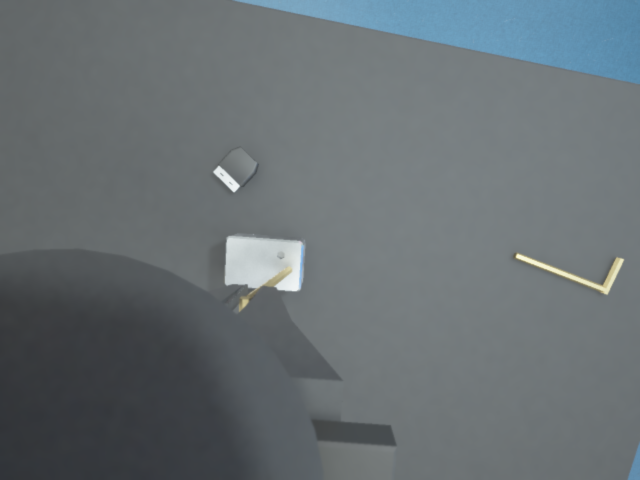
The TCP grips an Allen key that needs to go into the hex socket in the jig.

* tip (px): (289, 269)
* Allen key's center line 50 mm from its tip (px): (261, 290)
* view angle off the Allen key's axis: 20°
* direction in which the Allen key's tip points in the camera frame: [0.19, -0.13, 0.97]

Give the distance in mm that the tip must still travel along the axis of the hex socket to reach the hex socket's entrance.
Can't tell exactly from nearly end-on: probably 0 to 14 mm. A look from the side would help.
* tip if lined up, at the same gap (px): (279, 256)
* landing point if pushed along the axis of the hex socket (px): (290, 267)
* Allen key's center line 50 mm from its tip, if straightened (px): (278, 287)

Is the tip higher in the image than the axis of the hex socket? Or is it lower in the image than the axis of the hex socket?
lower

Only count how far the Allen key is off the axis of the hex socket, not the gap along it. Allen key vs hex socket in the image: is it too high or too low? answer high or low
low

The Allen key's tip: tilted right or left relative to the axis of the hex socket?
right

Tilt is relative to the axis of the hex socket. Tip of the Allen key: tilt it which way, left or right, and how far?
10° to the left

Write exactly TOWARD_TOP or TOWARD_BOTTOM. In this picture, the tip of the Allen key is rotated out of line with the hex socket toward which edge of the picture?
TOWARD_TOP

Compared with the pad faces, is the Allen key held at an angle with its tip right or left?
right

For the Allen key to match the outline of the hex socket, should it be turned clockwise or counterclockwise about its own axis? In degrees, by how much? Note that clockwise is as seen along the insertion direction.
Can't tell exactly from this view: somewhere between 21° clockwise and 11° counterclockwise. I'd look again from closer, or from another side.
